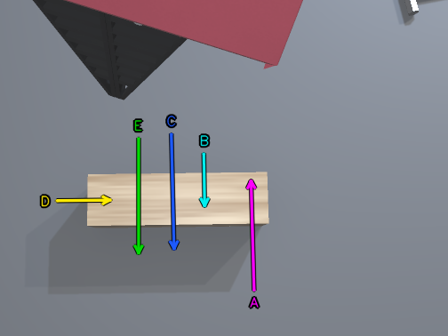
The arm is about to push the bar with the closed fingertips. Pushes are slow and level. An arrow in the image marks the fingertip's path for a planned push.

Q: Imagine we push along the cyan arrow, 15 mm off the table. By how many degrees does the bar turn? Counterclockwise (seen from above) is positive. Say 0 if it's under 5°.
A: -21

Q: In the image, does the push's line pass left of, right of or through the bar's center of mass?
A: Right of it

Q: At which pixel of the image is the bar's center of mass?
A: (178, 201)

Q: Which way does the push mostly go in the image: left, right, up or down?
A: down

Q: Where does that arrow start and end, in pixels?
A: From (203, 153) to (204, 205)
